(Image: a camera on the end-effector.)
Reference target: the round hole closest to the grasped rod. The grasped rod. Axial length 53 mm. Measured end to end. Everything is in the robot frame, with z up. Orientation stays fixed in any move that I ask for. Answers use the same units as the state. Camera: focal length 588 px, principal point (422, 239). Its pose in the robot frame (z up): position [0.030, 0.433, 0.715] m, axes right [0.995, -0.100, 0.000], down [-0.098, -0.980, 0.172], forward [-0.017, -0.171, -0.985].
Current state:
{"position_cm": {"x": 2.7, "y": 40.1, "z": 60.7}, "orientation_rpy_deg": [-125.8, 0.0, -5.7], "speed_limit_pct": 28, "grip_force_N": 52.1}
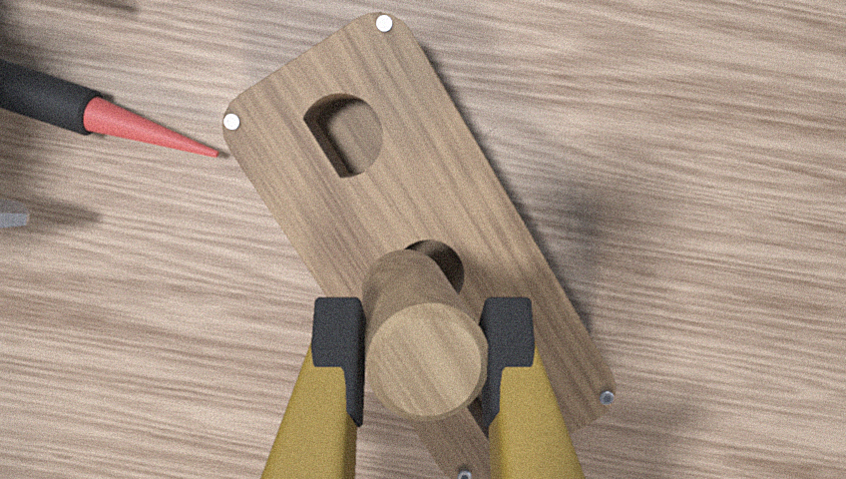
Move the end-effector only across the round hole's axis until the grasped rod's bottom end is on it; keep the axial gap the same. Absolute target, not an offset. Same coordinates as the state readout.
{"x": 3.3, "y": 39.7, "z": 60.7}
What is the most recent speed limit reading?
28%
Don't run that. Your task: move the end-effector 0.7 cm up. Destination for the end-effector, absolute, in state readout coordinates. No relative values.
{"x": 2.7, "y": 40.1, "z": 61.4}
